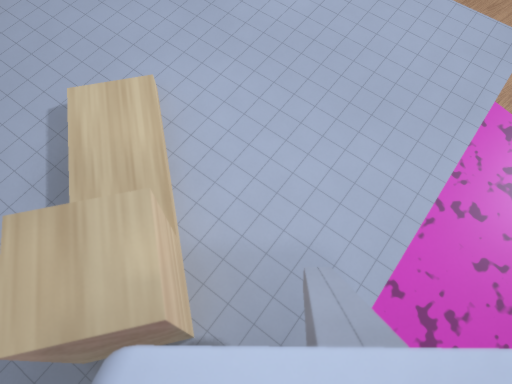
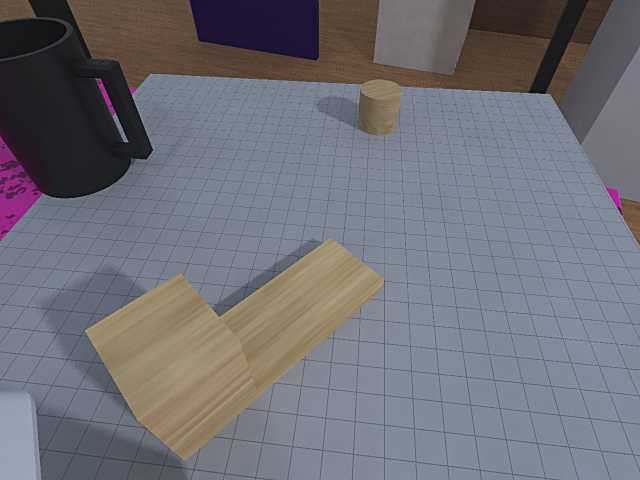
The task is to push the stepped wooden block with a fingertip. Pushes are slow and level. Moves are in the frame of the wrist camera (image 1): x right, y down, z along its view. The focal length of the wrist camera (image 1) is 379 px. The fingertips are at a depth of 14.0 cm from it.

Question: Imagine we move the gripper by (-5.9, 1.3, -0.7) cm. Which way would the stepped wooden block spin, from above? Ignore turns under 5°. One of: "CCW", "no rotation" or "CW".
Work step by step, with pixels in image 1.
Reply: The push goes from (316, 276) to (151, 319).
In image 1, it goes mostly left.
The center of mass is at (115, 241). Projected to the push's height, it's at (107, 233).
The push's line passes below the center of mass.
Pushing left, below the center of mass, turns it clockwise.
Answer: CW
